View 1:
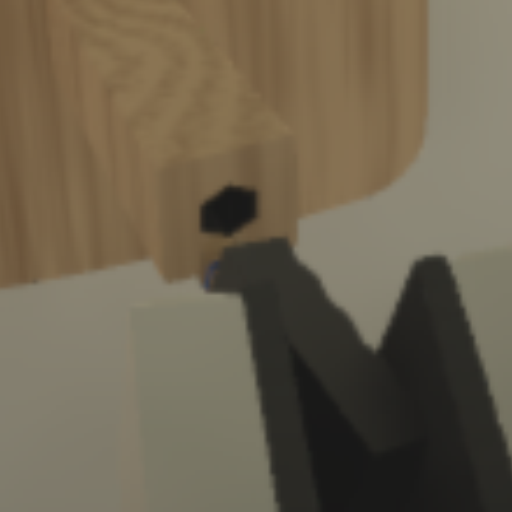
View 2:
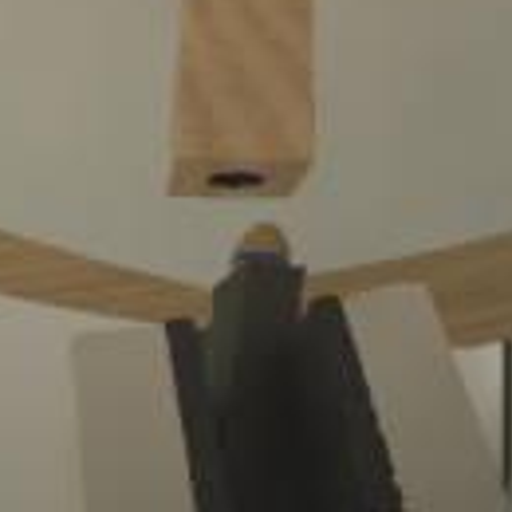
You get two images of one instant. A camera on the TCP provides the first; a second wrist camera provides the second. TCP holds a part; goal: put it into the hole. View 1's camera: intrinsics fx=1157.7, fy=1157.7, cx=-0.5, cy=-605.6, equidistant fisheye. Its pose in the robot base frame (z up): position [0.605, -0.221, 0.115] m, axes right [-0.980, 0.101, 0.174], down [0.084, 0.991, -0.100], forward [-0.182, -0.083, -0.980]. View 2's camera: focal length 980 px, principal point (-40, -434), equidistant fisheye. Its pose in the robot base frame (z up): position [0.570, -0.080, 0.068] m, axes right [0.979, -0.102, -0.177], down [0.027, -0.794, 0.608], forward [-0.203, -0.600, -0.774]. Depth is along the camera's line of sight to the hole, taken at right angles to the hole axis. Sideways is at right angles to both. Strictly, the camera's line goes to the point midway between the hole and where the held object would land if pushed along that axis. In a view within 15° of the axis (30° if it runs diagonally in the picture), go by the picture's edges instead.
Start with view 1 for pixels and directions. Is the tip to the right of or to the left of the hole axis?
Left

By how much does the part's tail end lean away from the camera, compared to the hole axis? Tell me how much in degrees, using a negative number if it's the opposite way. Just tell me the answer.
7

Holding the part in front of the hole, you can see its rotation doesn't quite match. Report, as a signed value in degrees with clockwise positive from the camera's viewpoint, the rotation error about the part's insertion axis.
+12 degrees

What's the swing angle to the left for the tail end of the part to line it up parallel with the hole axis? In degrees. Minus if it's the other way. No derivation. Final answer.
1

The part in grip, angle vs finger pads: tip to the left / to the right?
Left
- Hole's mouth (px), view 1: (229, 211)
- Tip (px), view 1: (215, 246)
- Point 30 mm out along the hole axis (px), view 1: (407, 457)
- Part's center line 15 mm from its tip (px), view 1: (308, 376)
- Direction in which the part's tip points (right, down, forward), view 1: [-0.25, 0.00, 0.97]
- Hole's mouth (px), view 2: (236, 180)
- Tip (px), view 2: (264, 226)
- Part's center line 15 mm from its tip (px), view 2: (242, 394)
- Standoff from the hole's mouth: 4.1 mm
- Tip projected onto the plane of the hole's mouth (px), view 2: (266, 181)
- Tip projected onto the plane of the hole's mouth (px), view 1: (197, 218)
